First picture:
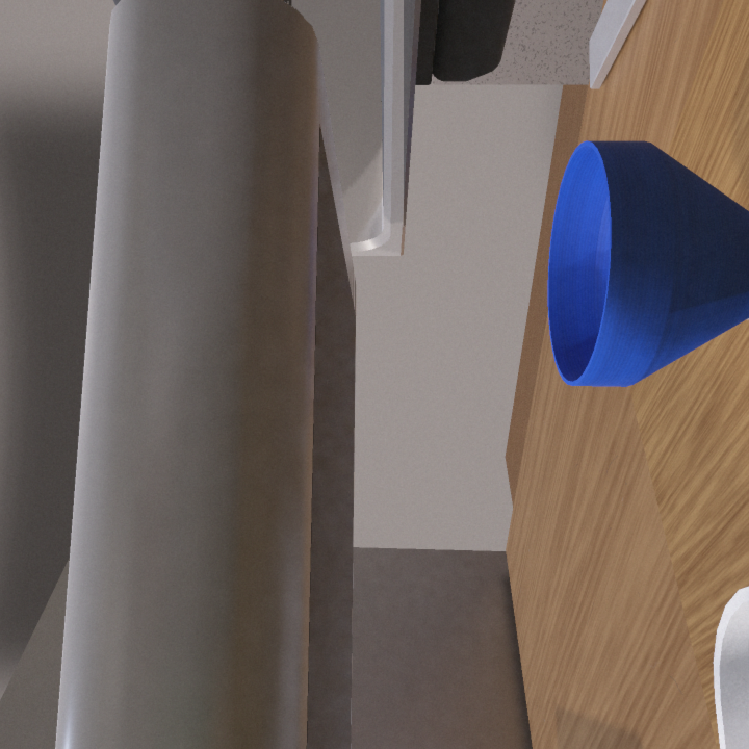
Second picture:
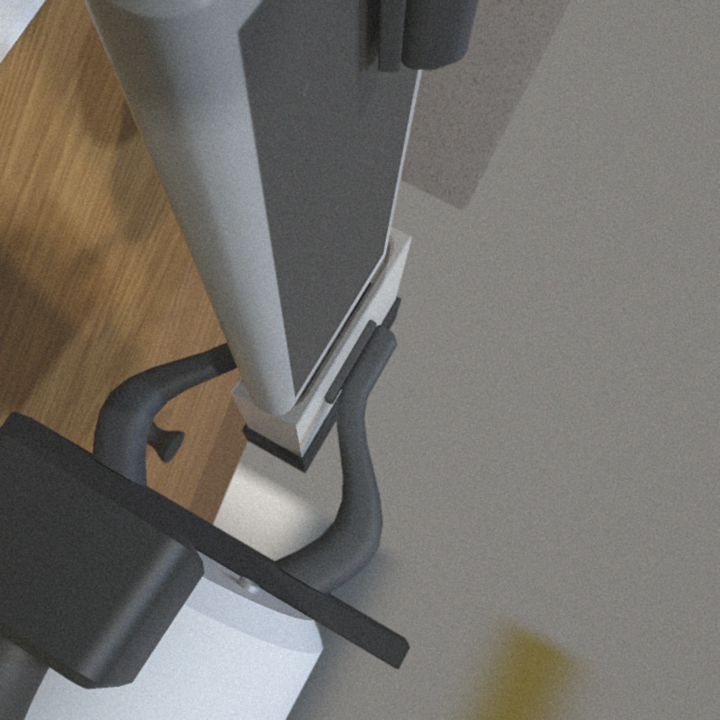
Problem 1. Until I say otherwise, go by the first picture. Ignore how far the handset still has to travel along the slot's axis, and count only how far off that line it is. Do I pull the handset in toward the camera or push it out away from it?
Push it out away from the camera, 5.0 mm.
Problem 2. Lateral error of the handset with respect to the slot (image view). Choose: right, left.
Left
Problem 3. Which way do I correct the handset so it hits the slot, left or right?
right
